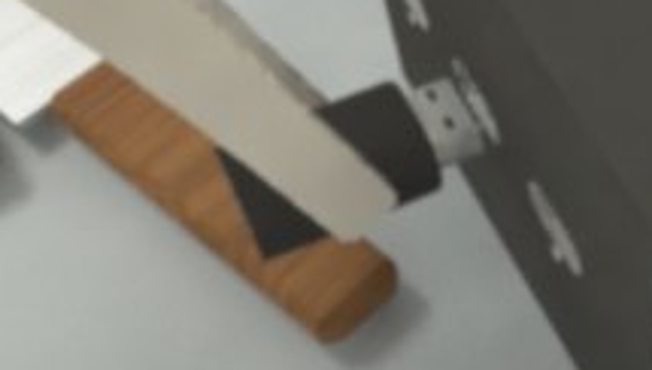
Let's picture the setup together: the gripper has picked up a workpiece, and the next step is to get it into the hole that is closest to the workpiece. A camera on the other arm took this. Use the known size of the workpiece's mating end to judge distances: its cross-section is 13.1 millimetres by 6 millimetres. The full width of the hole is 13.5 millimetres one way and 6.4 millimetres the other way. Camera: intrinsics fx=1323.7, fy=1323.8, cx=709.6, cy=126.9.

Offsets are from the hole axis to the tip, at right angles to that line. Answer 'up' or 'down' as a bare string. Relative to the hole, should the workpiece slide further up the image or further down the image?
up
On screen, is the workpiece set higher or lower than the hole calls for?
lower
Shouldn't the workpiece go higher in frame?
Yes
